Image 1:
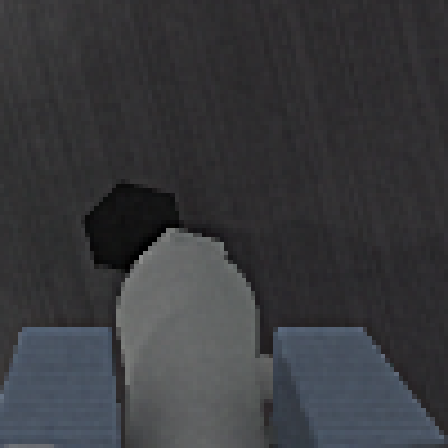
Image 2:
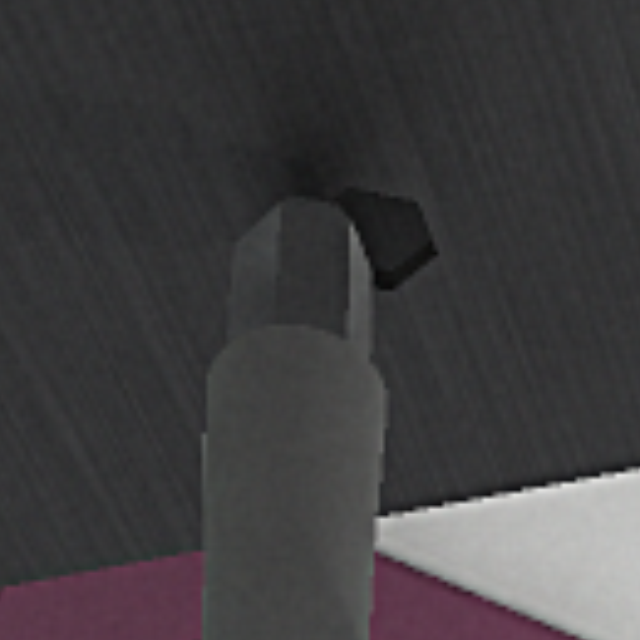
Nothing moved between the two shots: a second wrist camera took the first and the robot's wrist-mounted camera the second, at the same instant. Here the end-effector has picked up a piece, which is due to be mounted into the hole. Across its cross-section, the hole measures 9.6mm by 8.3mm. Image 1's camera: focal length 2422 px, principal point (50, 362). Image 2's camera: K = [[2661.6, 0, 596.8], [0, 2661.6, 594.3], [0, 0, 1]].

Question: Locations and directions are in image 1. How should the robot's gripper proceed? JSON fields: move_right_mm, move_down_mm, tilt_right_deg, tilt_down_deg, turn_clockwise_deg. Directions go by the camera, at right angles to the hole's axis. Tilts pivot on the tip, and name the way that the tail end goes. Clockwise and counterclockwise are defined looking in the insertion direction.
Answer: {"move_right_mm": -4.2, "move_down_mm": -2.9, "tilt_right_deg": 2, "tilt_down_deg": 0, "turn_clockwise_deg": 0}
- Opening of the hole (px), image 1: (134, 232)
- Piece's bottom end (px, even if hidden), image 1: (183, 272)
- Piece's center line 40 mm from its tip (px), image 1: (194, 405)
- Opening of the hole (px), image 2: (370, 240)
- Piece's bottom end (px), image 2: (304, 232)
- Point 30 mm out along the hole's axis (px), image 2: (346, 554)
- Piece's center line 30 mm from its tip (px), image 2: (289, 556)
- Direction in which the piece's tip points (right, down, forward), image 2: [-0.04, -0.74, 0.67]
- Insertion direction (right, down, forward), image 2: [-0.01, -0.73, 0.68]
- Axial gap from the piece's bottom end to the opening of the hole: 3 mm
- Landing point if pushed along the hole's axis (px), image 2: (307, 206)
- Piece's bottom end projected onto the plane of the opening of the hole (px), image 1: (181, 264)
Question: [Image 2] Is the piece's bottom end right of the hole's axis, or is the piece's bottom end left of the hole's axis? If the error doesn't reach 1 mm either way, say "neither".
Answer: Left
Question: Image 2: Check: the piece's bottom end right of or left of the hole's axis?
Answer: Left
